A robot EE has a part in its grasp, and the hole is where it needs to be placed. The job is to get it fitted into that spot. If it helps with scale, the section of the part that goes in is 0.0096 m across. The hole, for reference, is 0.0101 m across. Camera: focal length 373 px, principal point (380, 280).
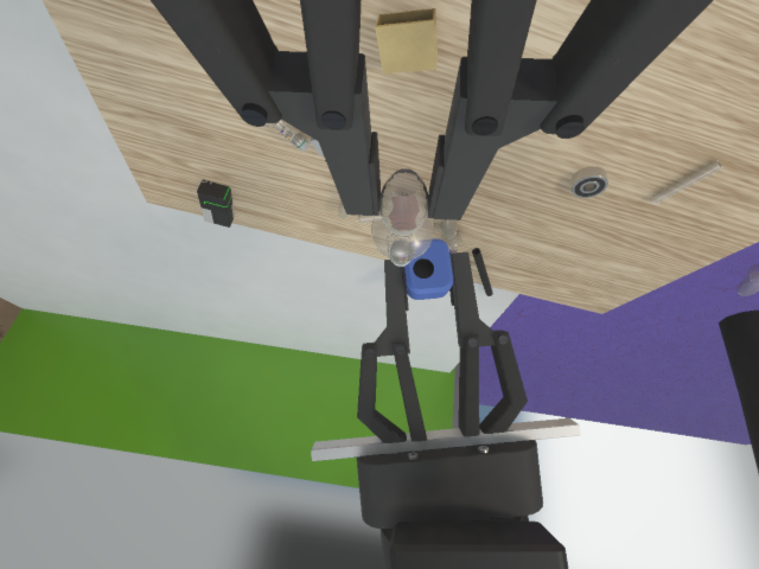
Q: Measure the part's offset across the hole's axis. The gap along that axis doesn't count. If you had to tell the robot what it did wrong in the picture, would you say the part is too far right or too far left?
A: I'd say it's too far left.
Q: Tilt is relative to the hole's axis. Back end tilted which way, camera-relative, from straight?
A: Toward the camera.
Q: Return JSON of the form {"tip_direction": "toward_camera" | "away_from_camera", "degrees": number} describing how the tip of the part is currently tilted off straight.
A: {"tip_direction": "away_from_camera", "degrees": 2.6}
